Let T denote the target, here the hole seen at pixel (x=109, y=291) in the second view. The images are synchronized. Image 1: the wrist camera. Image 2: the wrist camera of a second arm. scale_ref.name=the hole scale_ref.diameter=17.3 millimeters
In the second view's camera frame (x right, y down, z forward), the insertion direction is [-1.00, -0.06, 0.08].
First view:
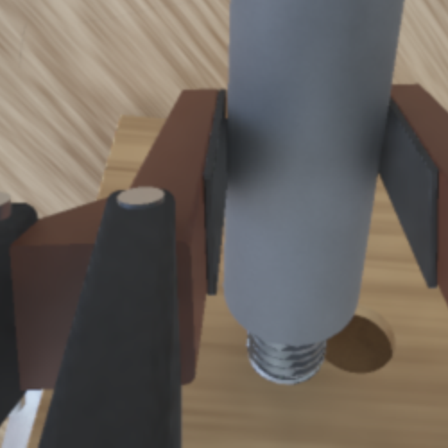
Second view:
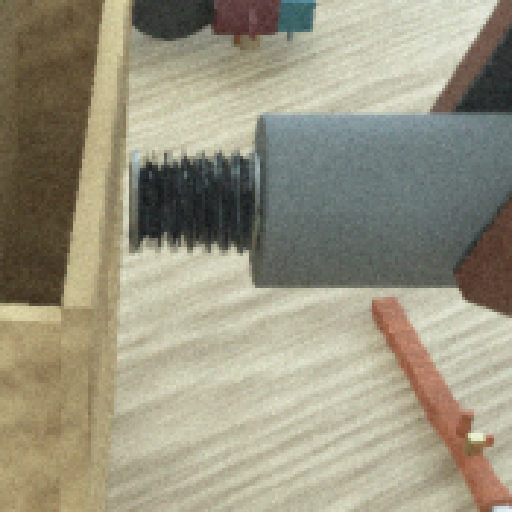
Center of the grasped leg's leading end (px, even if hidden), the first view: (285, 351)
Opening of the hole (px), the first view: (354, 336)
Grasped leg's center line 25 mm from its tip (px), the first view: (293, 265)
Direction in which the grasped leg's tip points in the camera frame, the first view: [-0.05, 0.84, 0.54]
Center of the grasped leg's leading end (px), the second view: (129, 202)
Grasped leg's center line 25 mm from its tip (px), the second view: (295, 202)
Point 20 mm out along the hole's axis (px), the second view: (245, 298)
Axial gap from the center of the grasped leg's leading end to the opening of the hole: 2.0 mm
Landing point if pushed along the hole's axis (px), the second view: (116, 202)
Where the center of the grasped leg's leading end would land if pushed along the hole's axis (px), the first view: (284, 357)
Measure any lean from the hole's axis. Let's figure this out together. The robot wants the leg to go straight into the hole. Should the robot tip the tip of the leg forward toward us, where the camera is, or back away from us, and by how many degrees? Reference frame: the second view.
Back away from us, 2.2 degrees.
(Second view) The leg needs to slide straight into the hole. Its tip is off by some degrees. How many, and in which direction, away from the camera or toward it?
2.2 degrees, toward the camera.
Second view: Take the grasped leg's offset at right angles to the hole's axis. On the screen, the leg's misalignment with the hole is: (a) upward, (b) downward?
(a) upward
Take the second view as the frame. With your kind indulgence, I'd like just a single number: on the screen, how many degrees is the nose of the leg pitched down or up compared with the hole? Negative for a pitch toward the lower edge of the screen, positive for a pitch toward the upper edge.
-2.6°
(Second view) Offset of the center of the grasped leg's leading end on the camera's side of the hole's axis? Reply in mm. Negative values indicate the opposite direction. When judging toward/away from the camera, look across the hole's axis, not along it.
-9.0
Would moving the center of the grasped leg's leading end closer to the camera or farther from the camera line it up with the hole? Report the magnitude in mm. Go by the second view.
9.0 mm closer
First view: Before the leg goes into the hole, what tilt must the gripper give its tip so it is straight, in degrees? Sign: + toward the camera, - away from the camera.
+1.7°
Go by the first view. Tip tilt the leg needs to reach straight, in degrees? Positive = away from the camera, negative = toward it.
-1.7°
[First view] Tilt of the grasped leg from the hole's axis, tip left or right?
Right
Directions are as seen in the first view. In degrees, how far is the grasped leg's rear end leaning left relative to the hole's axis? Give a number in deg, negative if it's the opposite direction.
3.0
